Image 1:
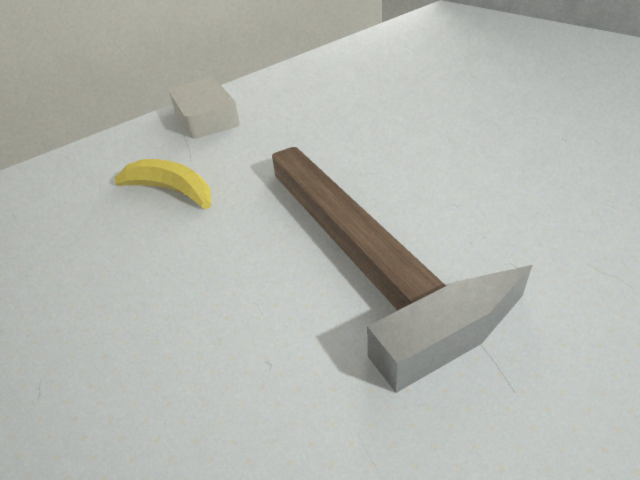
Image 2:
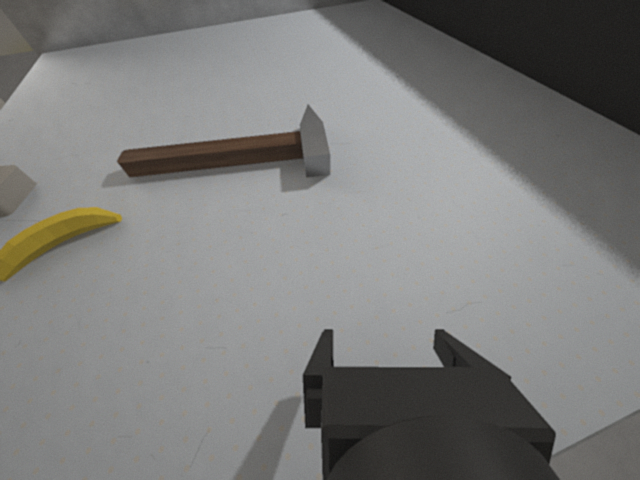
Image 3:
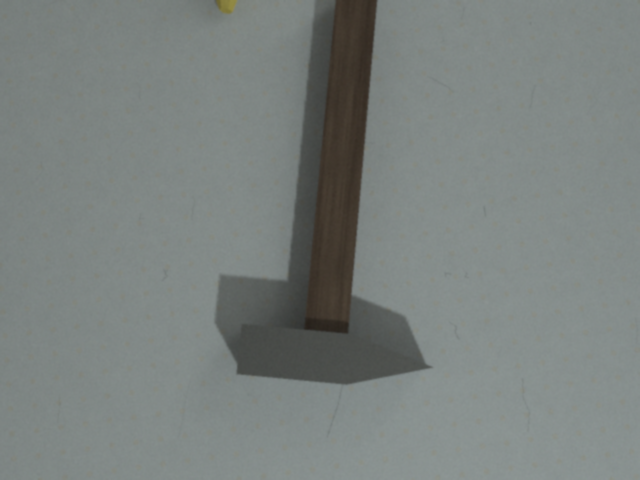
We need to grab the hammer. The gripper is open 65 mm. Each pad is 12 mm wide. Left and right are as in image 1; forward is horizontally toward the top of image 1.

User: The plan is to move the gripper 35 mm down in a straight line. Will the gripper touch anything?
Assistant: Yes.
